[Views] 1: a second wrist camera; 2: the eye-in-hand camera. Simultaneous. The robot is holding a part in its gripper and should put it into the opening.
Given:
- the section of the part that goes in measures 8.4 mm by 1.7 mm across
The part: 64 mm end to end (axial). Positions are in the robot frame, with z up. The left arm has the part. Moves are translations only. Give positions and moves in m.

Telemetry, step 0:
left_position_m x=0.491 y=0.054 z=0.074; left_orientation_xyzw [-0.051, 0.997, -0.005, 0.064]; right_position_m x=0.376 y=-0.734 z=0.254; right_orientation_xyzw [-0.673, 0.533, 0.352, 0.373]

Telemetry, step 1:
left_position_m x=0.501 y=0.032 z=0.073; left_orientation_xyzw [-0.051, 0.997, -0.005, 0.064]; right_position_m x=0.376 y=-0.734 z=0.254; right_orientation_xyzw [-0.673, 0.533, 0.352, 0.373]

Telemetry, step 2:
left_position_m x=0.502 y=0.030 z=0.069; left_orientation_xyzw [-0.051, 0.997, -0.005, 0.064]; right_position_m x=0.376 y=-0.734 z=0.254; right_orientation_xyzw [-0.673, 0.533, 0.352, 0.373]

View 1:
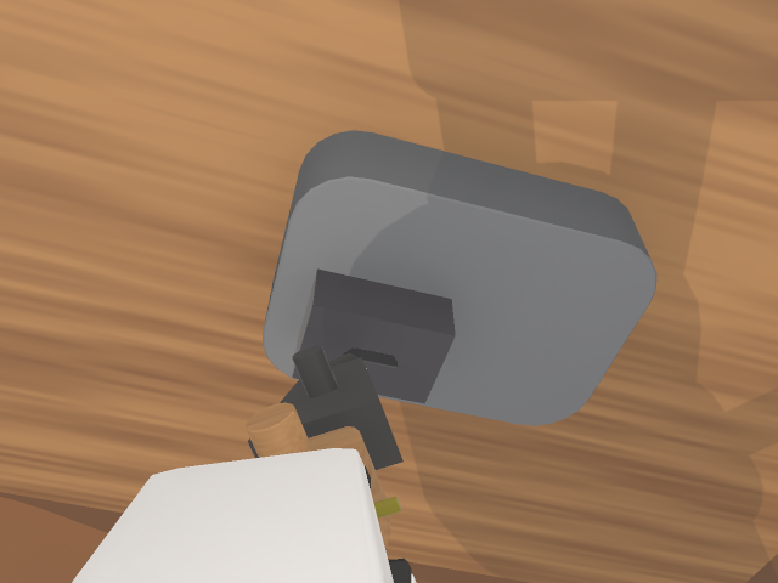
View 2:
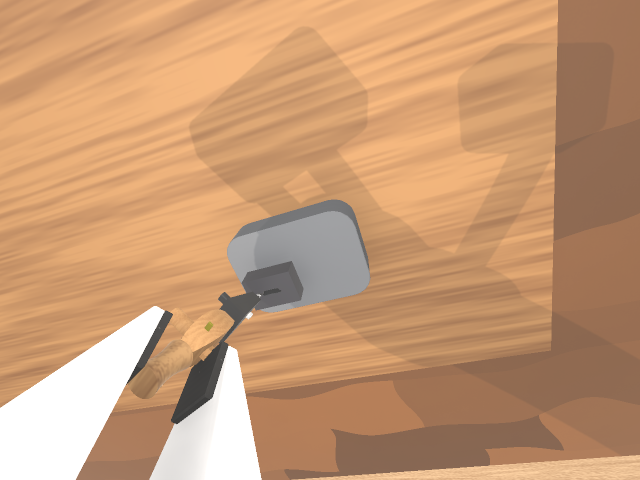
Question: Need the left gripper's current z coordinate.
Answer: 0.069 m

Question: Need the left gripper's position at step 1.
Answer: x=0.501 y=0.032 z=0.073

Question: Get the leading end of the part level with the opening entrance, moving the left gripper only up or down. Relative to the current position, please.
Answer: x=0.000 y=0.000 z=-0.002
